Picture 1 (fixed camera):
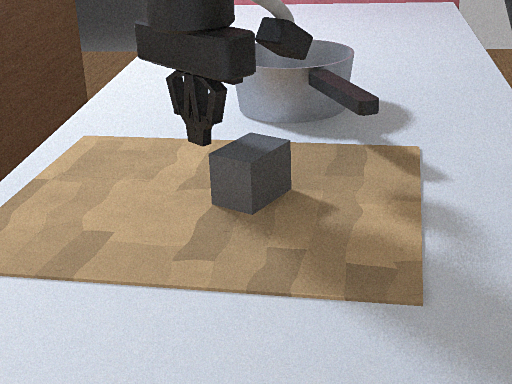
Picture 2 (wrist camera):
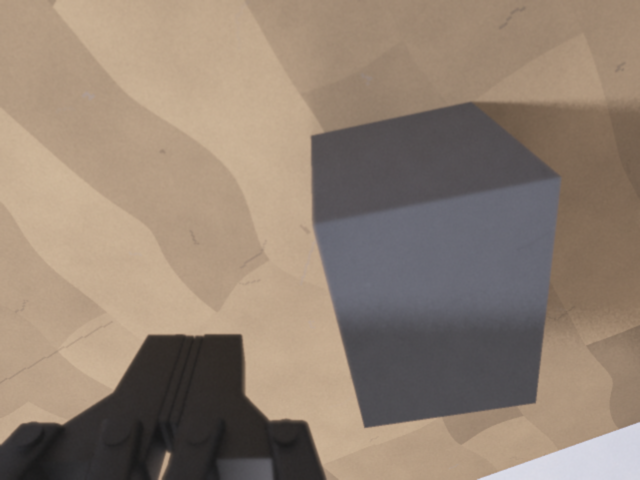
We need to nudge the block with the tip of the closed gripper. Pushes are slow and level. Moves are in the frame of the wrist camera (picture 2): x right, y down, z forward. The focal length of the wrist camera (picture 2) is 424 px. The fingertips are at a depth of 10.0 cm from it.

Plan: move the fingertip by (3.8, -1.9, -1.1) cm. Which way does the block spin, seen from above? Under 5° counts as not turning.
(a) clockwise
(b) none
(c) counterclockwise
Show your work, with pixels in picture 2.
The push goes from (197, 349) to (366, 271).
In picture 2, it goes mostly right.
The center of mass is at (418, 263). Projected to the push's height, it's at (435, 309).
The push's line passes above the center of mass.
Pushing right, above the center of mass, turns it clockwise.
Answer: a

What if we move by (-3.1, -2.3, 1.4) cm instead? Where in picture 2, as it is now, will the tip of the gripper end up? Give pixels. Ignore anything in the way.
(96, 250)

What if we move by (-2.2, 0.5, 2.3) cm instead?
(144, 345)

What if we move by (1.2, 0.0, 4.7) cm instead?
(272, 314)

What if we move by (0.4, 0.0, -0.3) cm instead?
(212, 353)
